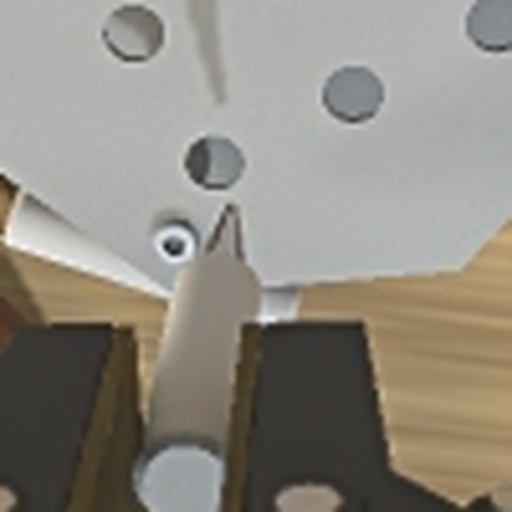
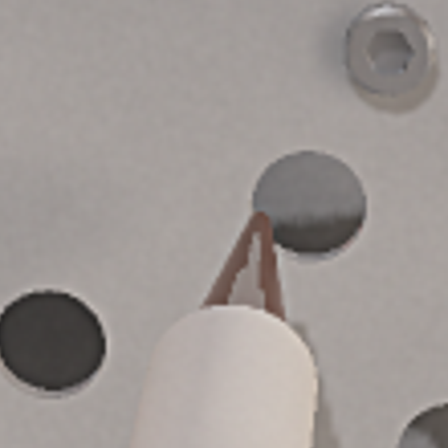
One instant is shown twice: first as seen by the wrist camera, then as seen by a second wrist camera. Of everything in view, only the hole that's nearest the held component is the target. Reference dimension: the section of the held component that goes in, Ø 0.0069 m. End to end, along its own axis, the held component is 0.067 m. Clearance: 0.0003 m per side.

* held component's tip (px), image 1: (231, 206)
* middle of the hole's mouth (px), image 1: (214, 163)
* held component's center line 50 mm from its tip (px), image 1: (200, 397)
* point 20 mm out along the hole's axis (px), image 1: (201, 236)
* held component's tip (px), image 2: (259, 221)
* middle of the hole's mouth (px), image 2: (308, 207)
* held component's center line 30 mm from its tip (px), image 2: (226, 414)
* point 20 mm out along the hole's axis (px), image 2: (296, 297)
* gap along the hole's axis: 9.0 mm
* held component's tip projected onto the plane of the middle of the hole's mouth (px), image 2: (266, 183)
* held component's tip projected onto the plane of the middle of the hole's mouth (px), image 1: (237, 174)

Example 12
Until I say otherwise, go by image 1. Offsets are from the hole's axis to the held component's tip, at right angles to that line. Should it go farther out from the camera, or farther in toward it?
Farther in toward the camera, 1.0 mm.

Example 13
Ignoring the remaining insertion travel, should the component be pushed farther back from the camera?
No.

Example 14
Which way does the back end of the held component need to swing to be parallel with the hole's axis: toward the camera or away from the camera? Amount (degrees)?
away, 5°

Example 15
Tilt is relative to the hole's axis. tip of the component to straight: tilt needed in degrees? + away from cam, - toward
-5°

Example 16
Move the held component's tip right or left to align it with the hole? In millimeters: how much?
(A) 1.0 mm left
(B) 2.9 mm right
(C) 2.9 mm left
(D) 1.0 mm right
C

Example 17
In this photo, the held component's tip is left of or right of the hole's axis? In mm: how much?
right, 2.9 mm
